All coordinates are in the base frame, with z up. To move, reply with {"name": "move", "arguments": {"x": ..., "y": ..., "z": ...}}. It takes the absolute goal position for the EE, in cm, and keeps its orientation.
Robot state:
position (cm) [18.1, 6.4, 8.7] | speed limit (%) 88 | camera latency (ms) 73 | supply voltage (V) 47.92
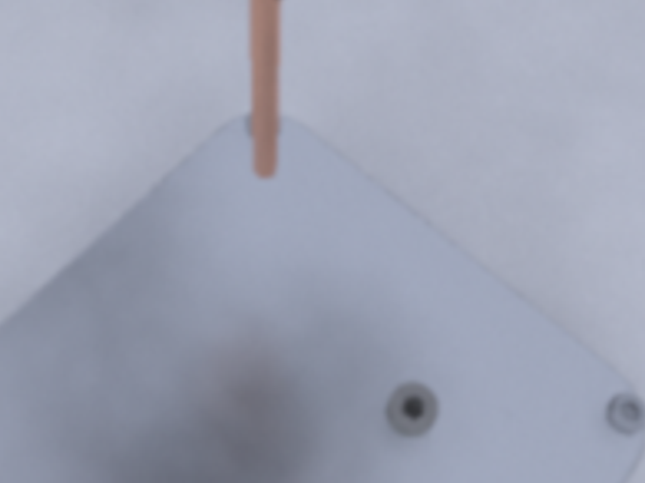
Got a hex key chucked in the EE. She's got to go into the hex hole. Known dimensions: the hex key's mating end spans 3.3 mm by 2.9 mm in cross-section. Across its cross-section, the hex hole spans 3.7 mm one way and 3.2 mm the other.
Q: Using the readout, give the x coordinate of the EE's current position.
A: 18.1
